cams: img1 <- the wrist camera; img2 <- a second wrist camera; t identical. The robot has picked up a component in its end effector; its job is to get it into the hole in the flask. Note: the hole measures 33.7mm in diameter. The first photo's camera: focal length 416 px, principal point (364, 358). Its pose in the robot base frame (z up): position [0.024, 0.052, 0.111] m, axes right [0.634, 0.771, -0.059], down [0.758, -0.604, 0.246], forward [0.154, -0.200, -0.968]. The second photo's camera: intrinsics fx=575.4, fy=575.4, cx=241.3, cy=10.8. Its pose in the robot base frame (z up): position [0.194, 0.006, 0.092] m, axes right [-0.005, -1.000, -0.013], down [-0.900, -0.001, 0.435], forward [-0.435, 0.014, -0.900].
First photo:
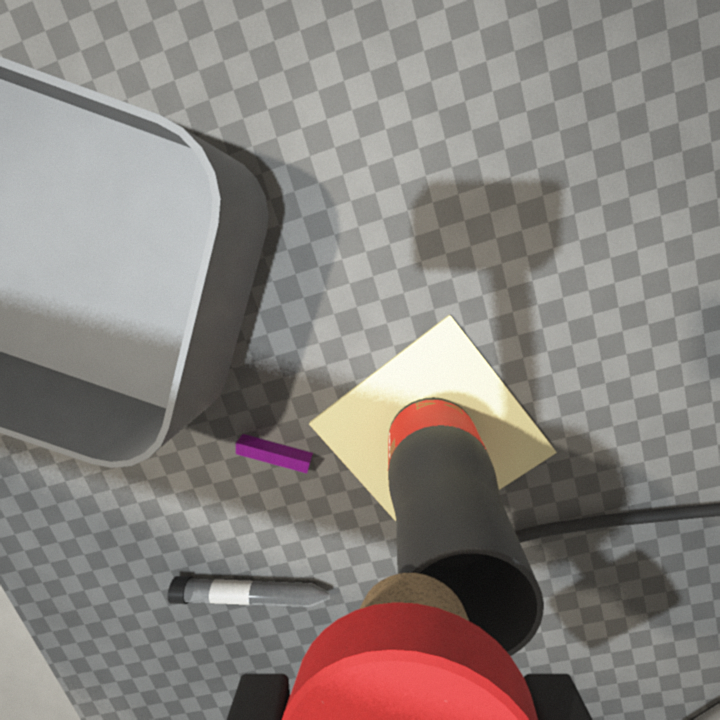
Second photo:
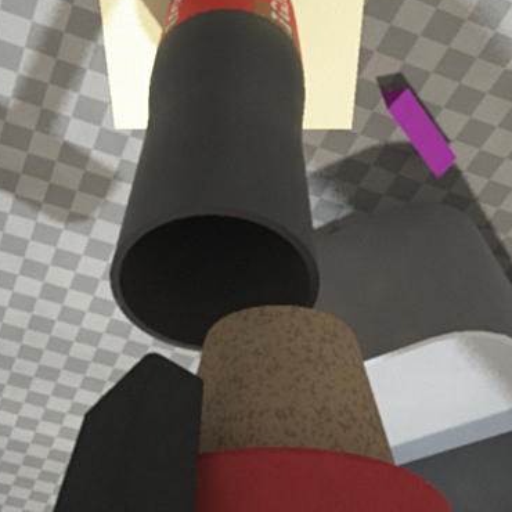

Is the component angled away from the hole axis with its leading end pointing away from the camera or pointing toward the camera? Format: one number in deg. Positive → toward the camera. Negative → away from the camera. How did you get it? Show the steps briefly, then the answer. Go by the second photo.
Leading end at (280, 346)
20 mm back along its center line: (284, 488)
If it were straight, that would be at (287, 479)
The difference has a component of 10.9 px away from the camera
At about 3.75 px/mm, that's 10.9 / 3.75 = 2.9 mm
Its back end leans asin(2.9 / 20) = 8° that way, so its leading end points toward the camera
So: 8
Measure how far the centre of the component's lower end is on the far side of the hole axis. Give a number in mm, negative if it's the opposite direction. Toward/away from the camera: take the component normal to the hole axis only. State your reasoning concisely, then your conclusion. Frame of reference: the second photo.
The second photo: leading end at (280, 346), hole at (214, 285)
The first photo: leading end at (413, 622), hole at (470, 609)
Let g be the gap along the axis, d the offset away from the second photo's camera, and s the offset to the right in the second photo
s ≈ 11.7 mm
In the second photo it looks 8.9 mm out along the axis: 0.78 g + 0.62 d - 0.04 s = 8.9
In the first photo it looks 1.0 mm out along the axis: 0.72 g - 0.63 d + 0.3 s = 1.0
Solving: g = 4.6 mm, d = 9.3 mm
So: 9.3
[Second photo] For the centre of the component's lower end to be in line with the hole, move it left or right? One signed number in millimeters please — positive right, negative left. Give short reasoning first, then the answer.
Leading end at (280, 346), hole at (214, 285)
Gap along the axis ≈ 4.7 mm
Pushed straight in, it lands at (279, 321)
Its miss has a component of 65.1 px right
Scale that way ≈ 5.58 px/mm
Offset = 65.1 / 5.58 = 11.7 mm
So: -11.7
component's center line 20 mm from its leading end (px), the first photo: (410, 696)
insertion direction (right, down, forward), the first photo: [0.06, -0.25, 0.97]
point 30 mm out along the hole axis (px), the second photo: (201, 487)
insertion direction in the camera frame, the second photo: [0.01, -0.43, 0.90]
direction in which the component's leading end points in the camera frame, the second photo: [0.03, -0.56, 0.83]
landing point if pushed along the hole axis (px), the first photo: (412, 607)
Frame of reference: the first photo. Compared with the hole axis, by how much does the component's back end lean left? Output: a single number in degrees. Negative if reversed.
3
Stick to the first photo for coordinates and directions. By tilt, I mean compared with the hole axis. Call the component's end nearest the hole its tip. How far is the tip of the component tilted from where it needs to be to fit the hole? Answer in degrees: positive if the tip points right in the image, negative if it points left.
+3°
